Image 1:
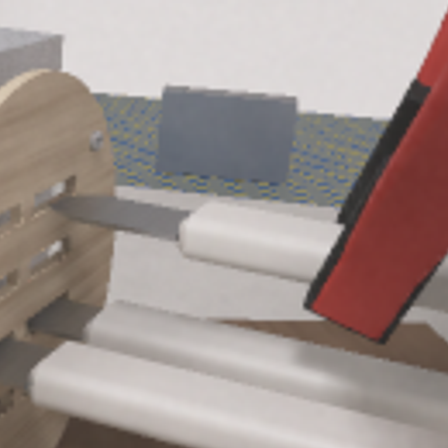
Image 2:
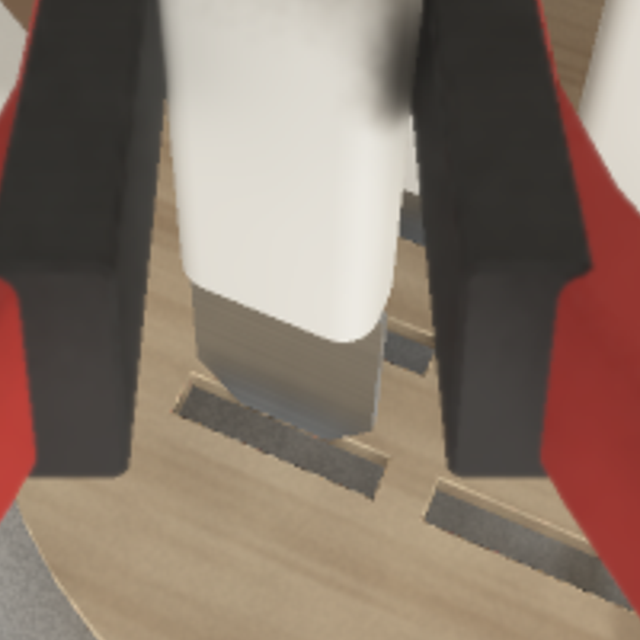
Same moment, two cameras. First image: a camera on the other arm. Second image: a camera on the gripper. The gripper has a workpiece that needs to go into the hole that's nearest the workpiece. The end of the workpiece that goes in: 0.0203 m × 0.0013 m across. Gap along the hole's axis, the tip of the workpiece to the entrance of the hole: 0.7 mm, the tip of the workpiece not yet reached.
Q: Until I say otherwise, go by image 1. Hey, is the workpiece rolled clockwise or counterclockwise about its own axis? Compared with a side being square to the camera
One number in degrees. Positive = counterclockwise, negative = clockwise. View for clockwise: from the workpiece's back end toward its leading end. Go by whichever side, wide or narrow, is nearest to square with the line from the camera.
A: 18.1
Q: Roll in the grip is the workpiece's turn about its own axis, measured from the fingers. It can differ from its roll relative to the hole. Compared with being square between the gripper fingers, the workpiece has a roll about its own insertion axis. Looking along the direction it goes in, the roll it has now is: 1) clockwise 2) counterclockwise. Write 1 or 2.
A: 1
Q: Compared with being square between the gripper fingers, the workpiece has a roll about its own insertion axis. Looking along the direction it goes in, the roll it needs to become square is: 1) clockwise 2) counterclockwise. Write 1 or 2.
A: 2
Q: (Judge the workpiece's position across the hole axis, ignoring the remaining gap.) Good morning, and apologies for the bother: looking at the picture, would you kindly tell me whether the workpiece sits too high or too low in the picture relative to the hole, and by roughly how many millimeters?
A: Too low, by 1.4 mm
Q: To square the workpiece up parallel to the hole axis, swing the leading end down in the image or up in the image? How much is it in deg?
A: Down, 0.2 degrees
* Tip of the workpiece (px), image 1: (58, 201)
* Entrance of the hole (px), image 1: (55, 195)
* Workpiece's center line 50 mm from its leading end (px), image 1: (263, 242)
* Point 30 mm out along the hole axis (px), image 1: (175, 217)
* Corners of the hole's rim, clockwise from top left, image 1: (34, 196), (76, 174), (75, 193), (33, 217)
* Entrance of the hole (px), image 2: (279, 434)
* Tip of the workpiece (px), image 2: (285, 419)
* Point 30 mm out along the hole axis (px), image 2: (279, 309)
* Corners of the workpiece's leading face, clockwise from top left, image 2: (243, 398), (329, 435), (327, 440), (241, 403)
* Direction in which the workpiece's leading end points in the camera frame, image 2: [0.00, 0.63, 0.78]
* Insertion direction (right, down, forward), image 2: [0.00, 0.63, 0.78]
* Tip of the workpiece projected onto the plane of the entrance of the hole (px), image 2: (285, 422)
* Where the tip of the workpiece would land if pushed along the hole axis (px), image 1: (55, 201)
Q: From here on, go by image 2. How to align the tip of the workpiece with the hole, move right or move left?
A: Left
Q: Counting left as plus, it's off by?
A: -0.6 mm
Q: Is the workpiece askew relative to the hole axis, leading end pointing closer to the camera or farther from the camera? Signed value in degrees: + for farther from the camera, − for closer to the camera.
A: 0.0
